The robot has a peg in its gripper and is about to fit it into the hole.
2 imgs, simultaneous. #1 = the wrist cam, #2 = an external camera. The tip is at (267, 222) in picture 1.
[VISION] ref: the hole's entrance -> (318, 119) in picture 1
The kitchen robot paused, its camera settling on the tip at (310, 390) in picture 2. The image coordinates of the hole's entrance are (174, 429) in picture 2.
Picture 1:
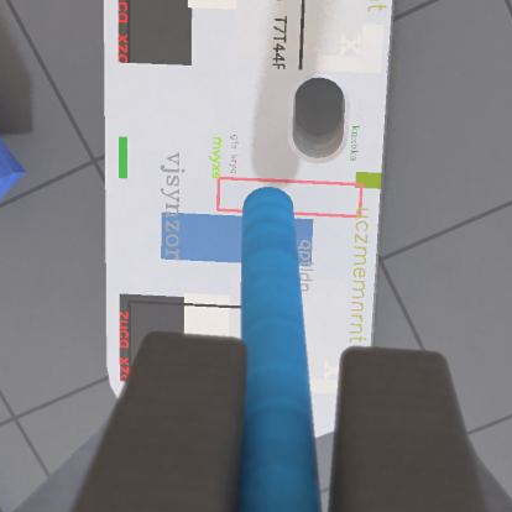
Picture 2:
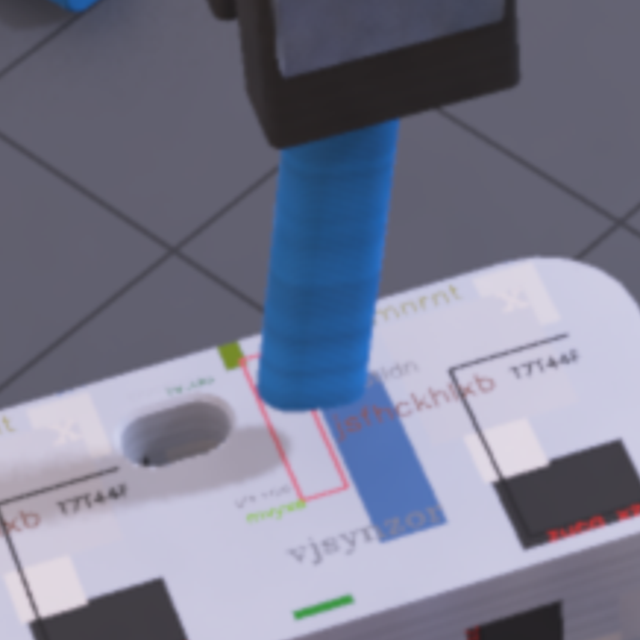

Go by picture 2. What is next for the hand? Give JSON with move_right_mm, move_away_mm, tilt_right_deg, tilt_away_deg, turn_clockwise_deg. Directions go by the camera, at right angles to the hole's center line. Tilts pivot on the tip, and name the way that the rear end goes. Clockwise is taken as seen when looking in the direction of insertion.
{"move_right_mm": -14.6, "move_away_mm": 3.5, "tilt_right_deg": -10, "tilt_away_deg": -7, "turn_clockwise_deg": -1}
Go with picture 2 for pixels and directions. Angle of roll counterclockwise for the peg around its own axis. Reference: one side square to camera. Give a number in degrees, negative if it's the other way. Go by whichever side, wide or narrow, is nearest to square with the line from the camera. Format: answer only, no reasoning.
+21
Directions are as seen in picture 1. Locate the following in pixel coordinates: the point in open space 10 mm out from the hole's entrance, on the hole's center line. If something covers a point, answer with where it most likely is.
(318, 134)
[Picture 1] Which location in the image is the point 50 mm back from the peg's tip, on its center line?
(277, 479)
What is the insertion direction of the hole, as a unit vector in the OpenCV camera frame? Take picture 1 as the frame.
[0.06, -0.24, 0.97]
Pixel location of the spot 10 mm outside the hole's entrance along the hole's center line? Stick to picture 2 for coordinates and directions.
(166, 366)
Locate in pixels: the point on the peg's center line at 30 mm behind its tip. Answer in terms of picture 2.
(336, 164)
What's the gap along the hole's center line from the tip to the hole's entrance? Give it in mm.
7.5 mm
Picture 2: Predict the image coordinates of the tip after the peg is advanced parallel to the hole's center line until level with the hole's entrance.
(315, 437)
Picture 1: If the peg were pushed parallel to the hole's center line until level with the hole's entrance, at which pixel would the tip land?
(270, 206)
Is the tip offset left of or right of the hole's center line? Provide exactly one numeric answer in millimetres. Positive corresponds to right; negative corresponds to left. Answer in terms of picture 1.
-7.0
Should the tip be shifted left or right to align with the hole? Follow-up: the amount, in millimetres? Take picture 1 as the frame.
right, 7.0 mm
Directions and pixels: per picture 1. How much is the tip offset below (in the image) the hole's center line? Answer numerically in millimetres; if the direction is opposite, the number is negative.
+13.3
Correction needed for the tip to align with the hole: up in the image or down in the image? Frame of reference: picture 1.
up
